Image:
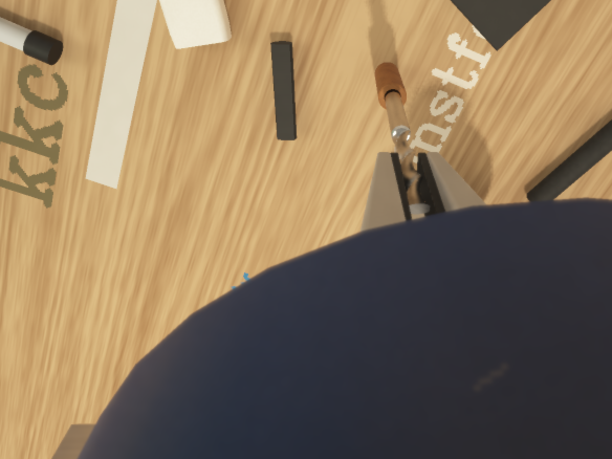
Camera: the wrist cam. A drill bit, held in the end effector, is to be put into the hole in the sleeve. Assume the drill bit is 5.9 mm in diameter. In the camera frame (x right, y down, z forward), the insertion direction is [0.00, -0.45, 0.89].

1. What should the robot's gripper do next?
It's lined up and straight, so push it straight in.
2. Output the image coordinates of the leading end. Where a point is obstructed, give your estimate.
(393, 99)
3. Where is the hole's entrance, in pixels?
(392, 97)
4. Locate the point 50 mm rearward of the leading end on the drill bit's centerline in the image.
(406, 157)
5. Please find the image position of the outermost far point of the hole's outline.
(394, 105)
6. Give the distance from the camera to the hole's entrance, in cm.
17.7 cm
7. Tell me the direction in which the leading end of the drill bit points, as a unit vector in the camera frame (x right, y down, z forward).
[0.00, -0.46, 0.89]
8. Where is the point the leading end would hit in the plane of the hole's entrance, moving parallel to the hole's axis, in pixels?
(392, 97)
